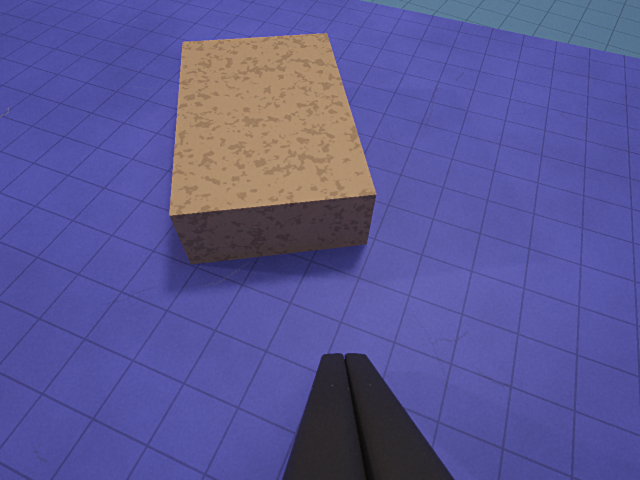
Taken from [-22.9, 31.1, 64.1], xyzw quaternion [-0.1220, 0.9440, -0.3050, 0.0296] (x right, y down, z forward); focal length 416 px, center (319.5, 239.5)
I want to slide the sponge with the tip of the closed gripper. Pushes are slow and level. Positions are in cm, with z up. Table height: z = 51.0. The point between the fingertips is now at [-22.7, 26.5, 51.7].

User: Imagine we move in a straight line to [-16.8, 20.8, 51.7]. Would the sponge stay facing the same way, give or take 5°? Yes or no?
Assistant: No

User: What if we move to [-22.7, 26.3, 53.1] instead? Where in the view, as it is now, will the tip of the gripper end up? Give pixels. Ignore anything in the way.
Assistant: [348, 333]
